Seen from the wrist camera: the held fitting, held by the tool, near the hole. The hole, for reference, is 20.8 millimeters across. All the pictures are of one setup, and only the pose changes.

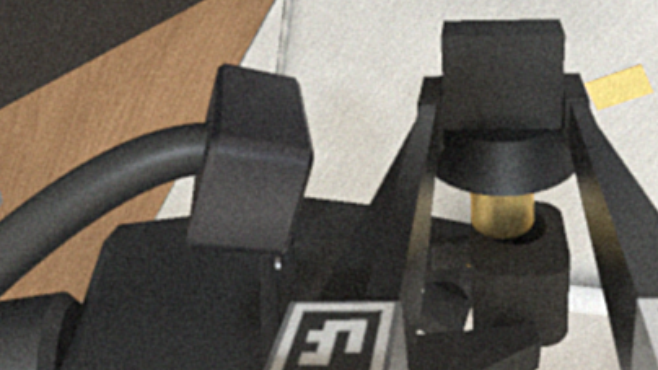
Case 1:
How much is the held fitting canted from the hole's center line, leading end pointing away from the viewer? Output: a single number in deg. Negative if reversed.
0
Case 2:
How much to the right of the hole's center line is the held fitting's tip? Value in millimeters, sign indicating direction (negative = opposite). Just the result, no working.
-4.3

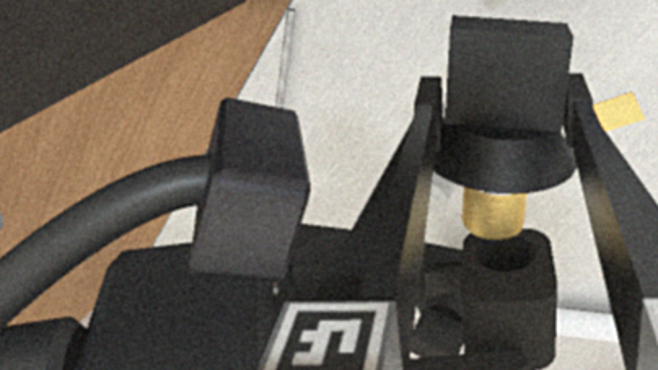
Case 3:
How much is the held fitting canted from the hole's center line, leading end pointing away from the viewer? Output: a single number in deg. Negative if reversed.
0
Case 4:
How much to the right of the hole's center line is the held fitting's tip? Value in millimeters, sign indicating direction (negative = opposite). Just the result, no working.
-4.0

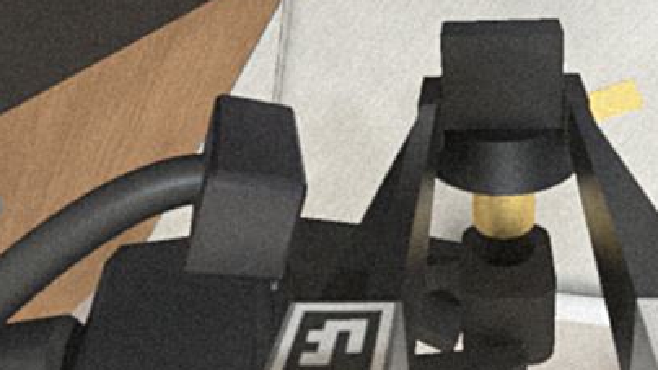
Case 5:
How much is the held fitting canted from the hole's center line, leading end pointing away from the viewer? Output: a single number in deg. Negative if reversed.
0
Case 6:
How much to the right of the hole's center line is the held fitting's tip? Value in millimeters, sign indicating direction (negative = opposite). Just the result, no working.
0.0

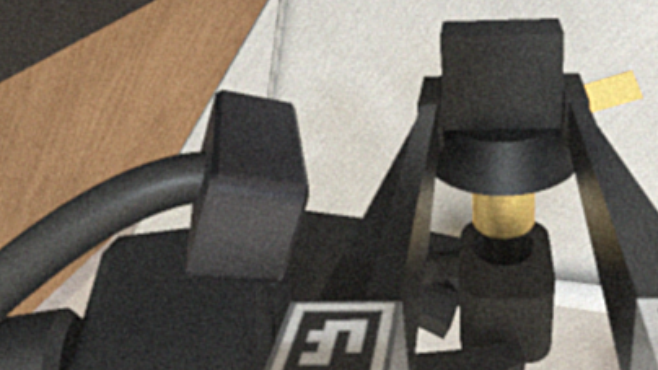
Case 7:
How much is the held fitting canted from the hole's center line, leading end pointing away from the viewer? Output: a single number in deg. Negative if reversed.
-2
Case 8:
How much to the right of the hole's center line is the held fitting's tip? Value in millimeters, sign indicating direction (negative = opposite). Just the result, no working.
0.0

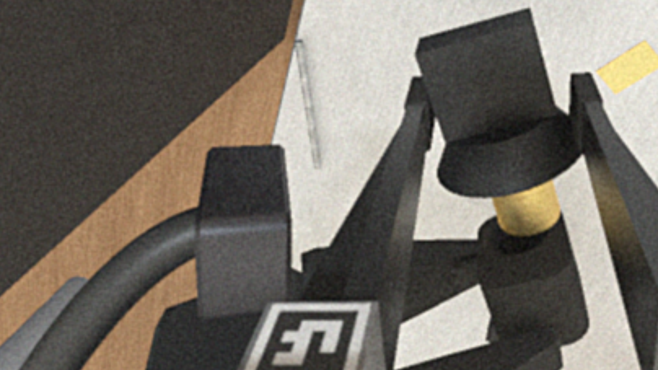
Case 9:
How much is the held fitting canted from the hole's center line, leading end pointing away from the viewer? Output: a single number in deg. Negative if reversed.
0
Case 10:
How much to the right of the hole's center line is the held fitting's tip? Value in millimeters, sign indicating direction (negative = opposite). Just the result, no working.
5.5

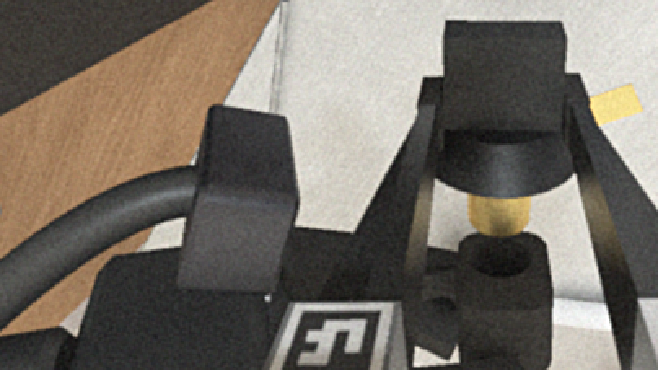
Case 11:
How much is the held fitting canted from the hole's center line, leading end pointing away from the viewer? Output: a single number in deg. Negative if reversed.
2
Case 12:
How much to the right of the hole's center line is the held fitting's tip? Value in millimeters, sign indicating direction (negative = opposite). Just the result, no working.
-0.4

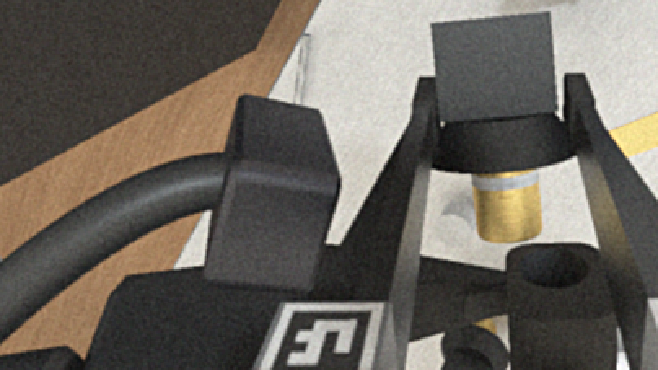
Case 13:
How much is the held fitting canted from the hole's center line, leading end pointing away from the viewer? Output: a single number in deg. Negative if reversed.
-10
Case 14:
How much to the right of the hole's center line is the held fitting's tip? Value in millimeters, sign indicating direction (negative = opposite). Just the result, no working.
-12.8

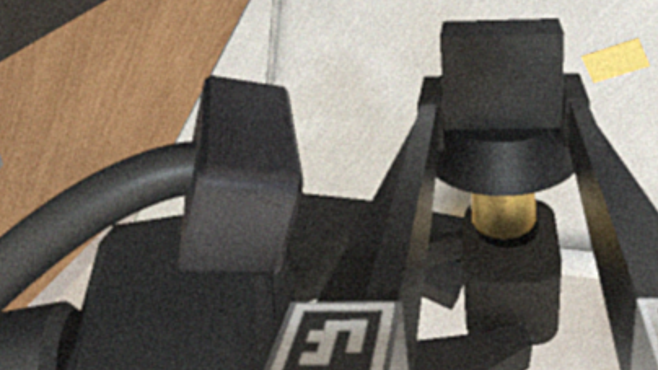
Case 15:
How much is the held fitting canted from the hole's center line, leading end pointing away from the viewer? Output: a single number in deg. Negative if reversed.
-5
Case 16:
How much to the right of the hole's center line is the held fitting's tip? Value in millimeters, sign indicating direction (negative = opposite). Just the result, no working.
-1.4
